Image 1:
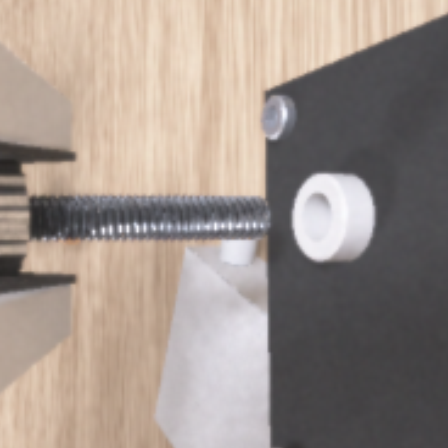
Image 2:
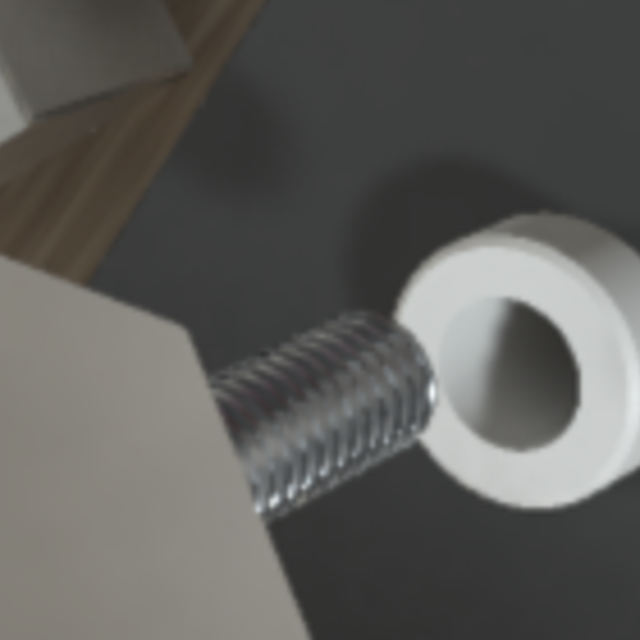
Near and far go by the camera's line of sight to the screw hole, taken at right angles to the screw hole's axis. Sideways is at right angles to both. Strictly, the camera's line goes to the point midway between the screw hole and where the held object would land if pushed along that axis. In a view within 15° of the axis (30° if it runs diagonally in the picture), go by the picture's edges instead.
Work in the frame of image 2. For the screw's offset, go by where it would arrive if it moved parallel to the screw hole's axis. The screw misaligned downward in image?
No

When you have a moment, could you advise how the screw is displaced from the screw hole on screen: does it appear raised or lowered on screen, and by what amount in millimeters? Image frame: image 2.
Raised, 2.2 mm

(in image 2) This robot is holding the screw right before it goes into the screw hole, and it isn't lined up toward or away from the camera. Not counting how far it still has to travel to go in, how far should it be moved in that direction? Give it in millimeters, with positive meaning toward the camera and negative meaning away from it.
+1.1 mm

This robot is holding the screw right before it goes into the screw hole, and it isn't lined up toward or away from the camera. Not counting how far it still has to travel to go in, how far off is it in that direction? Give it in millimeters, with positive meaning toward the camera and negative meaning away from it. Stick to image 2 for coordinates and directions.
-1.1 mm
